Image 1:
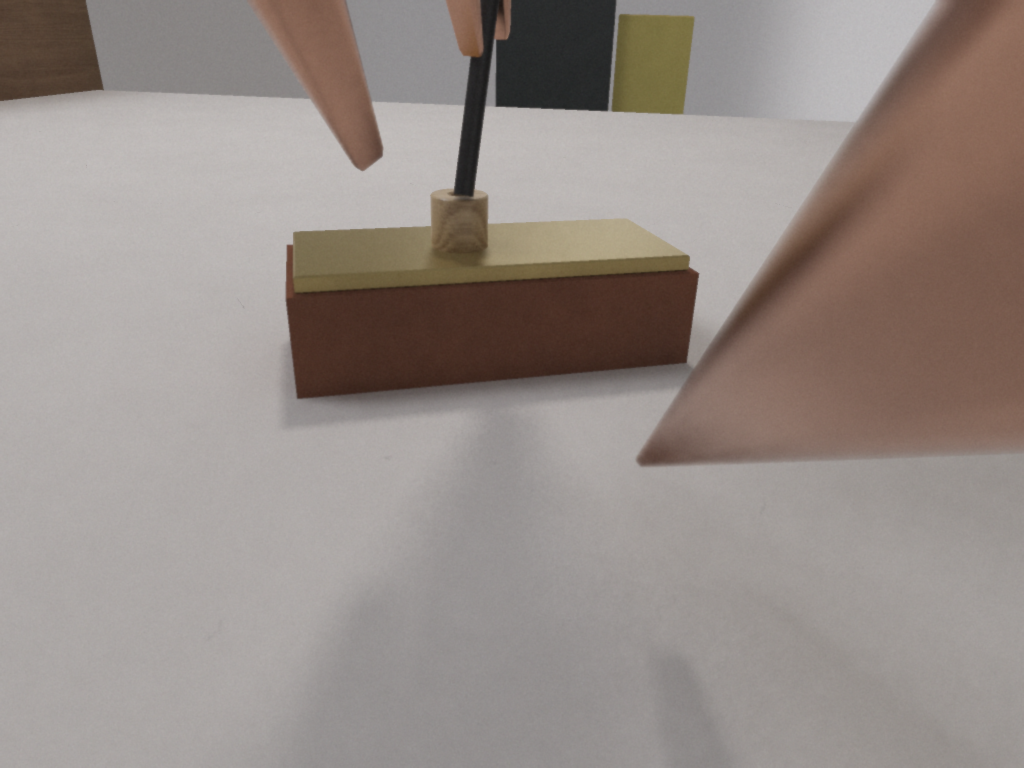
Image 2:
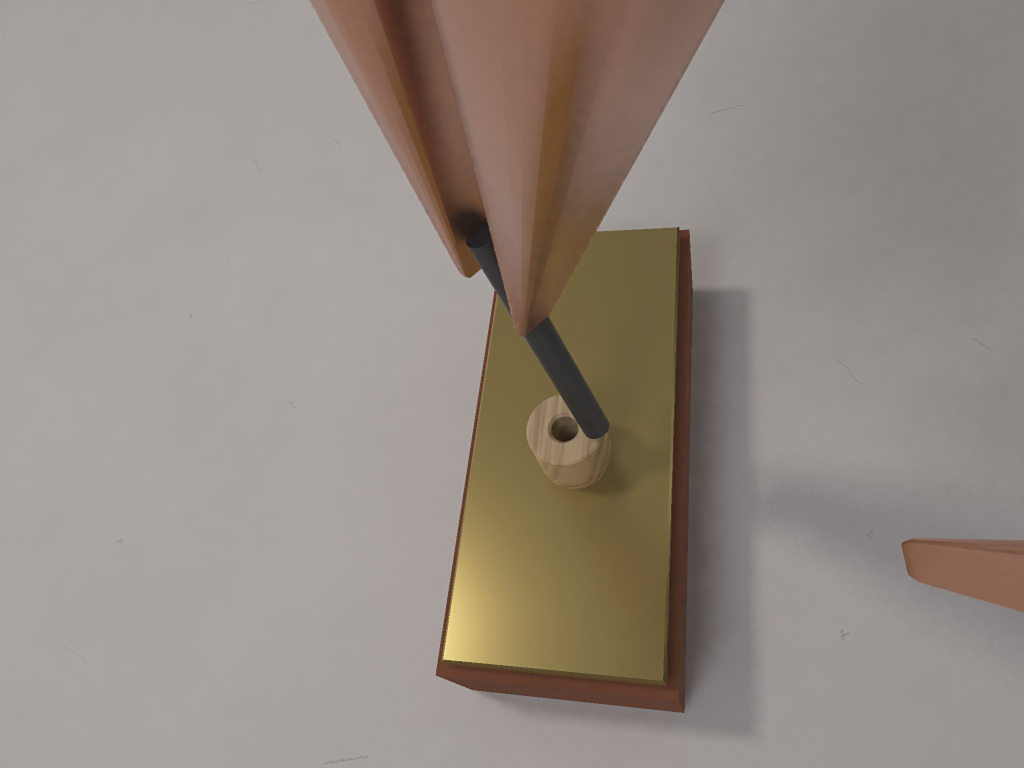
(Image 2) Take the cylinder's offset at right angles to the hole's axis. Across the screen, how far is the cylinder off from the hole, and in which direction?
6.1 mm to the right

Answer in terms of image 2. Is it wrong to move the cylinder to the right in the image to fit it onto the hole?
Yes

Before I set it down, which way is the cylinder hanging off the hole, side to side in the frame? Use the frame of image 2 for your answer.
Right

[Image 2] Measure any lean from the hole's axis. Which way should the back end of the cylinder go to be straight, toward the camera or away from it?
Toward the camera, by 14.7°.

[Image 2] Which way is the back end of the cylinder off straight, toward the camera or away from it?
Away from the camera, by 14.7°.

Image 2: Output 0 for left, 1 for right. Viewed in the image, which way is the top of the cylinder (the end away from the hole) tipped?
0

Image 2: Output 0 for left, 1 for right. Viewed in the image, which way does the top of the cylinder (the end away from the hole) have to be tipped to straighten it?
1

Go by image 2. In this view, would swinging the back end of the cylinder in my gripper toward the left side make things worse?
Yes

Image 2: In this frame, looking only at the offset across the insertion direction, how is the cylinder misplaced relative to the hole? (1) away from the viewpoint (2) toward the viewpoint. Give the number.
2
